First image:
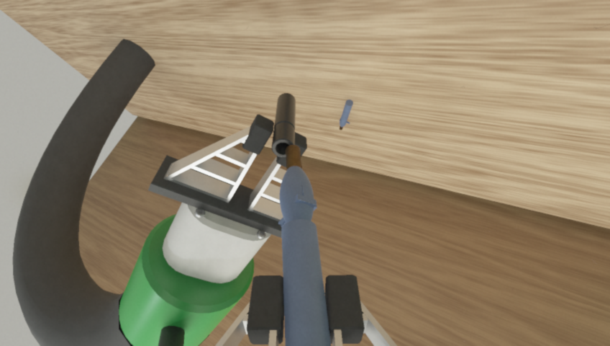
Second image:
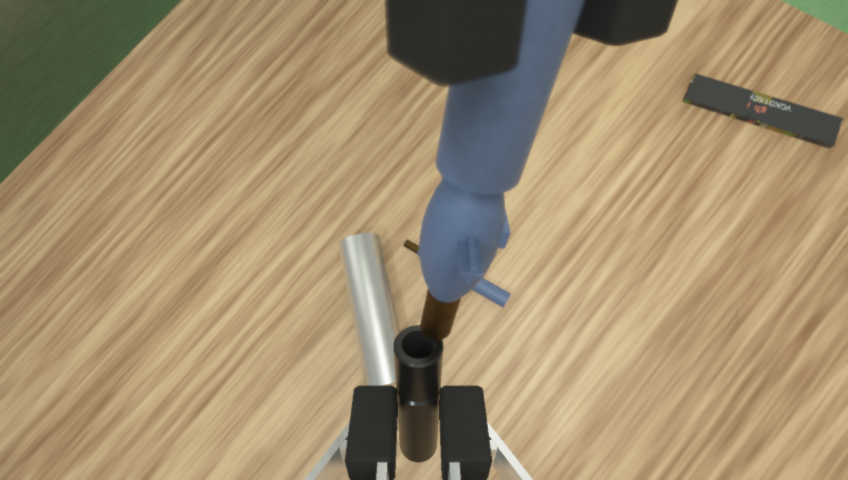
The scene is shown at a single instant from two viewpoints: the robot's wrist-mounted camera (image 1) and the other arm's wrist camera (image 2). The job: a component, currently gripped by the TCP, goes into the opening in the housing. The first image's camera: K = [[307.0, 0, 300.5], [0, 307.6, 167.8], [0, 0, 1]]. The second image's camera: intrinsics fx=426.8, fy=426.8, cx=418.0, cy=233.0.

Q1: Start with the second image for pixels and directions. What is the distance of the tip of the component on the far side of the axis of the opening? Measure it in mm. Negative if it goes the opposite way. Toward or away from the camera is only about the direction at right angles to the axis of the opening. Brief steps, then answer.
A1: The second image: tip at (435, 327), opening at (418, 344)
The first image: tip at (292, 150), opening at (283, 148)
Let g be the gap along the axis, d the offset away from the second image's camera, and s the offset to the right in the second image
s ≈ 3.2 mm
In the second image it looks 3.1 mm out along the axis: 0.58 g + 0.81 d - 0.03 s = 3.1
In the first image it looks 0.2 mm out along the axis: 0.59 g - 0.72 d + 0.36 s = 0.2
Solving: g = 1.7 mm, d = 2.7 mm
=> +2.7
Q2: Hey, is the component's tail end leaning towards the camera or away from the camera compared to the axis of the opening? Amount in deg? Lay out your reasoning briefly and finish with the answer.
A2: If it were straight, the component would be seen about 38° from end-on
It's seen about 35° from end-on
Its tail end leans 38 - 35 = 3° towards the camera, so its tip points away from the camera
=> 3° towards
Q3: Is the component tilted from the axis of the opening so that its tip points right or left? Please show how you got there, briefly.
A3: Tip at (435, 327)
30 mm back along its center line: (466, 210)
If it were straight, that would be at (440, 200)
The difference has a component of 25.7 px right
At about 6.87 px/mm, that's 25.7 / 6.87 = 3.7 mm
Its tail end leans asin(3.7 / 30) = 7° that way, so its tip points left
=> left
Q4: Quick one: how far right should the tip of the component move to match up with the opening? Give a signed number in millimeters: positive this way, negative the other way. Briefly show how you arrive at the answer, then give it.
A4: Tip at (435, 327), opening at (418, 344)
Gap along the axis ≈ 1.8 mm
Pushed straight in, it lands at (435, 332)
Its miss has a component of 16.6 px right
Scale that way ≈ 5.19 px/mm
Offset = 16.6 / 5.19 = 3.2 mm
=> -3.2
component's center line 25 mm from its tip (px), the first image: (296, 198)
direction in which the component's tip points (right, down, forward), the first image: [-0.07, -0.72, 0.69]
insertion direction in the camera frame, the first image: [0.00, -0.64, 0.77]
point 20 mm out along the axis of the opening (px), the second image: (418, 269)
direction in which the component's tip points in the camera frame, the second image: [-0.12, 0.71, 0.69]
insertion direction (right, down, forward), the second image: [0.00, 0.77, 0.64]
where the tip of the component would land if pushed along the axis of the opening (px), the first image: (292, 147)
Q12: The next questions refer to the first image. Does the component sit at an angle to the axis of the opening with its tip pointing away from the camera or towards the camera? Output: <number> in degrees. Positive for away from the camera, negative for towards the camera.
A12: -7
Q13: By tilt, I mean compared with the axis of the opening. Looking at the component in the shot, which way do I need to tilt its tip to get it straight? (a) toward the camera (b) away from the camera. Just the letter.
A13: b
